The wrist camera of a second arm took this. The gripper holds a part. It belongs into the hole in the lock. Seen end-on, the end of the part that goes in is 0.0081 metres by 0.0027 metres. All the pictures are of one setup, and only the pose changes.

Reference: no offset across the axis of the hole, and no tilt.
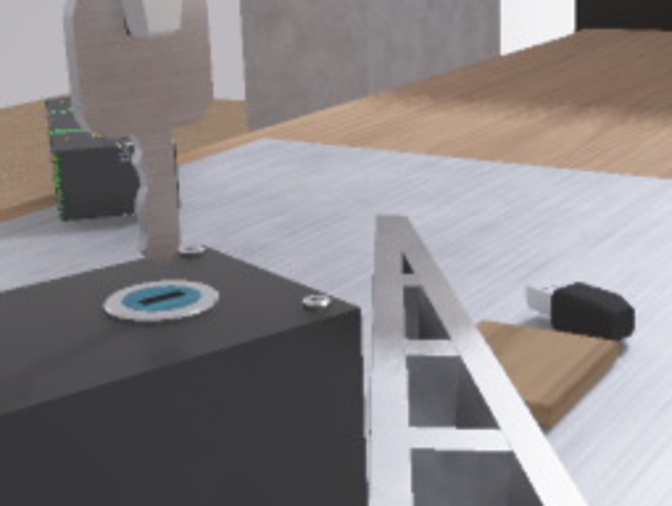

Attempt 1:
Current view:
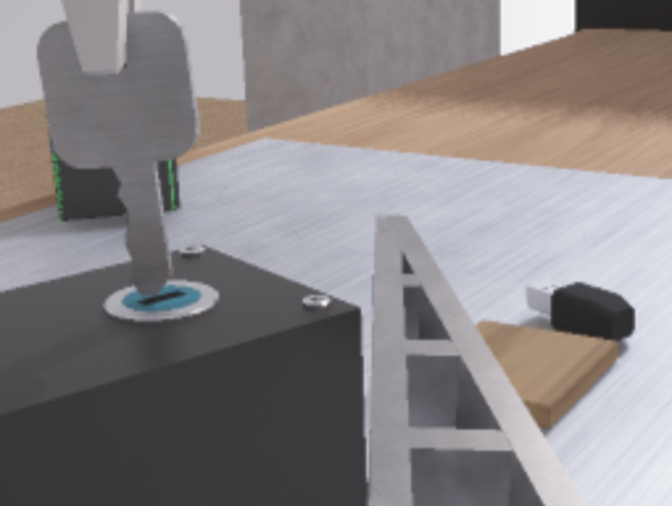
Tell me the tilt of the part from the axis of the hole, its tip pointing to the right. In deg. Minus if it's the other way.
4
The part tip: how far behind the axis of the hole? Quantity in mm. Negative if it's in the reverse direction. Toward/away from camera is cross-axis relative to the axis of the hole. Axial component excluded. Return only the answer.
-0.8
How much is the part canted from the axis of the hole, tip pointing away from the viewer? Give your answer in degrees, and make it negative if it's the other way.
-4
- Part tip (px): (151, 294)
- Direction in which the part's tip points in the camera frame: [0.11, 0.96, 0.25]
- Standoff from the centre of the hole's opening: 1.2 mm

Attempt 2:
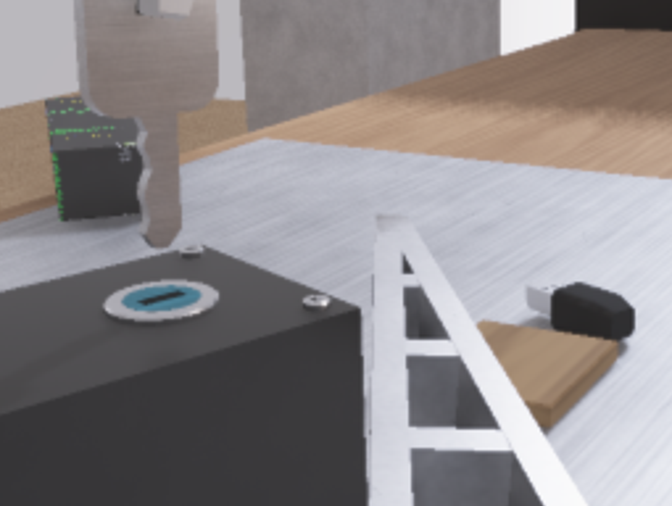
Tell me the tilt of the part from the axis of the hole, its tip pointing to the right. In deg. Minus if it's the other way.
-2
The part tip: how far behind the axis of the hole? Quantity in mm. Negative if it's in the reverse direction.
1.4
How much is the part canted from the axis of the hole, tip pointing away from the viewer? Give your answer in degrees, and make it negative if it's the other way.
-3
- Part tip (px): (158, 247)
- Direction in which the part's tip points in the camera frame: [0.01, 0.97, 0.26]
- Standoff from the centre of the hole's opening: 9.1 mm

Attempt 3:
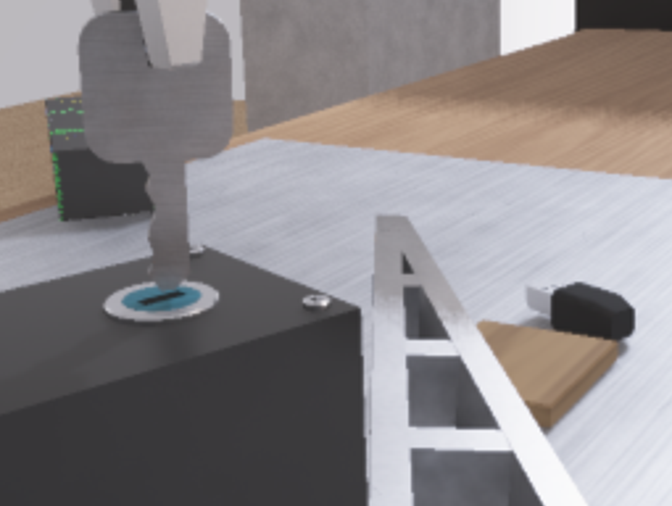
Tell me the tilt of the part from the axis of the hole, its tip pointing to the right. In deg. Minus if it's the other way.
-2
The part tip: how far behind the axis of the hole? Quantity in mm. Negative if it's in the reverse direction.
0.7
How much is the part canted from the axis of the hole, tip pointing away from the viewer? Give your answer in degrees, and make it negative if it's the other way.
1
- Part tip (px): (167, 287)
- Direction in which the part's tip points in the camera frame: [0.00, 0.94, 0.33]
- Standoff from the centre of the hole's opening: 1.6 mm

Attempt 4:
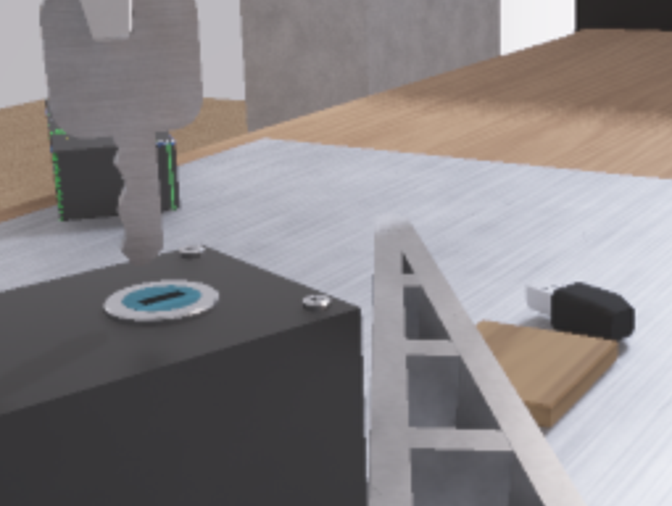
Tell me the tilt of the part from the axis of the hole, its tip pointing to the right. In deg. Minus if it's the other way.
0
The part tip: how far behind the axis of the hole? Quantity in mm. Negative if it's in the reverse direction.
-1.7
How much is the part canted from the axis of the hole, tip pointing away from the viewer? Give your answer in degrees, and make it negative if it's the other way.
3
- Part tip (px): (140, 263)
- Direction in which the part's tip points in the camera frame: [0.02, 0.93, 0.36]
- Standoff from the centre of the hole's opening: 7.3 mm
